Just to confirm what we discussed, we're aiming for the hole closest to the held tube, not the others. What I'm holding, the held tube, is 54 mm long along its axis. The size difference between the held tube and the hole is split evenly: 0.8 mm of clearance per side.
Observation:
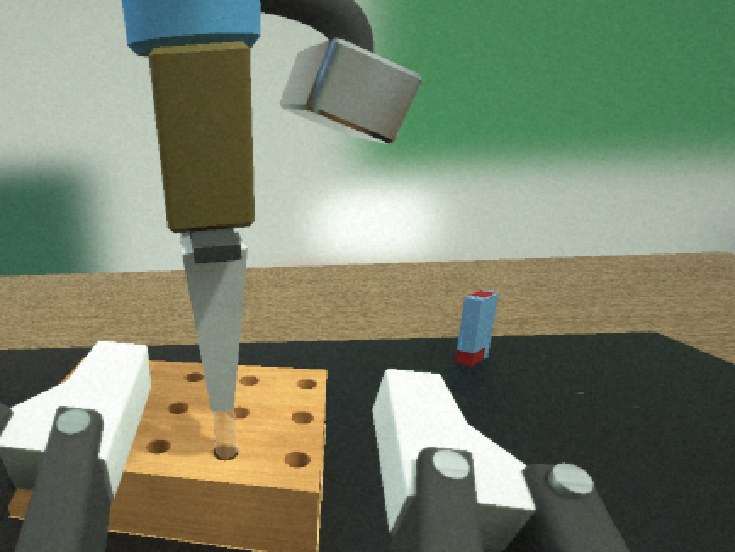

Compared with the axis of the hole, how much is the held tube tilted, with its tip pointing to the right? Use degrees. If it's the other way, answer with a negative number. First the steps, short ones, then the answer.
Tip at x=226, y=452
20 mm back along its center line: x=224, y=422
If it were straight, that would be at x=224, y=422
The difference has a component of 0.0 px to the left
At about 1.93 px/mm, that's 0.0 / 1.93 = 0.0 mm
Its back end leans asin(0.0 / 20) = 0° that way
Final answer: 0
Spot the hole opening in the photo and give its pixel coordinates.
x=225, y=452
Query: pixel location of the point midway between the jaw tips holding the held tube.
x=220, y=396
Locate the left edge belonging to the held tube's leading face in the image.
x=216, y=453
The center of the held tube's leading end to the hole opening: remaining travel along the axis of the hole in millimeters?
0.2 mm
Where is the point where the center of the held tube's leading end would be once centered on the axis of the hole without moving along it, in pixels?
x=225, y=451
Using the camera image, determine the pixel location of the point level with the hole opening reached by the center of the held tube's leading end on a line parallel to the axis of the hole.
x=226, y=452
